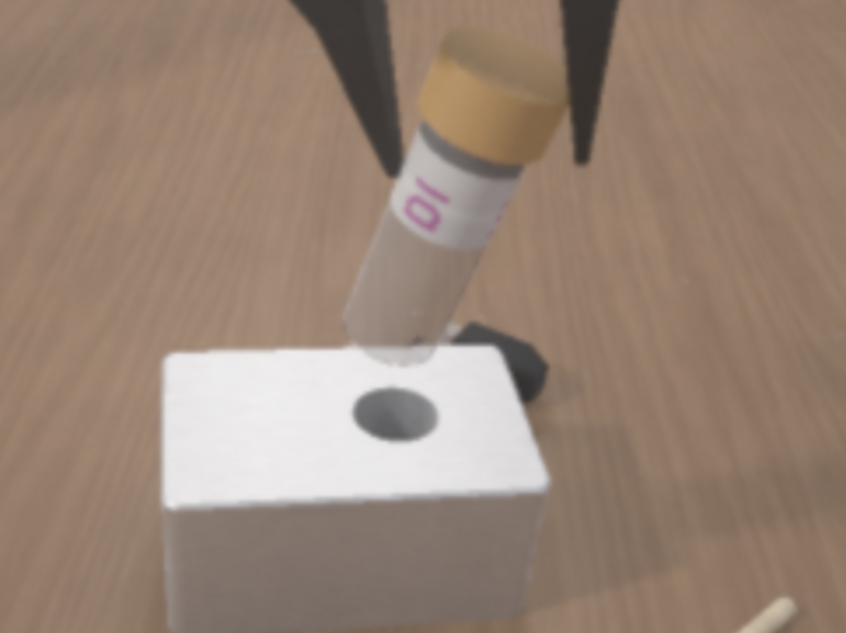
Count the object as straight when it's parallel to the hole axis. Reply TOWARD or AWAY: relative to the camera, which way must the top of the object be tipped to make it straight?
AWAY
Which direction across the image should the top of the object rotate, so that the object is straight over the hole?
Left
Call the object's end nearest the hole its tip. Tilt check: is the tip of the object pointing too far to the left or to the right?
left
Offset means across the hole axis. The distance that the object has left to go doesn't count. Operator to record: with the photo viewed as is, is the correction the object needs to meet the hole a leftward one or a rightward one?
Rightward
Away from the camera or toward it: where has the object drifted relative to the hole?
Toward it
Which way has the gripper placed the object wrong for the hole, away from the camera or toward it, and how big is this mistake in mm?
Toward the camera, 19.3 mm.
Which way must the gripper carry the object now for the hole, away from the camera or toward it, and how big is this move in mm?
Away from the camera, 19.3 mm.
